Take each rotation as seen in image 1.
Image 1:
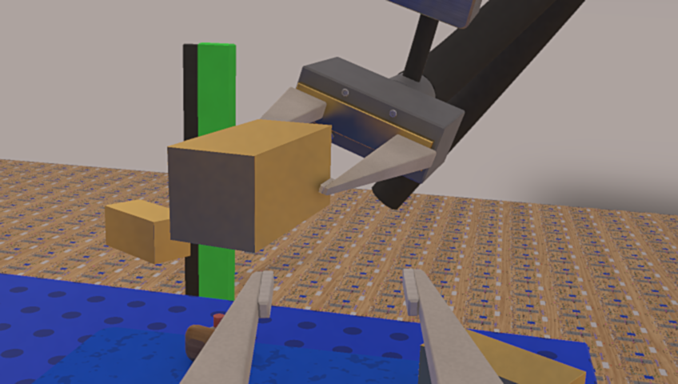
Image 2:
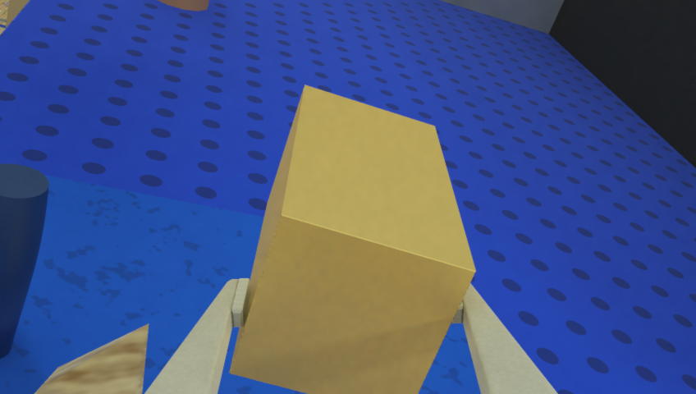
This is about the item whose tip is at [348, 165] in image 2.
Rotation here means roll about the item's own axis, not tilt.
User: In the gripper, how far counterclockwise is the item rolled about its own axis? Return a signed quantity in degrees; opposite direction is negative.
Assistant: 19
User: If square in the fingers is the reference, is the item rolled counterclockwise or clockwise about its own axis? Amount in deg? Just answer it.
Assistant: counterclockwise, 19°
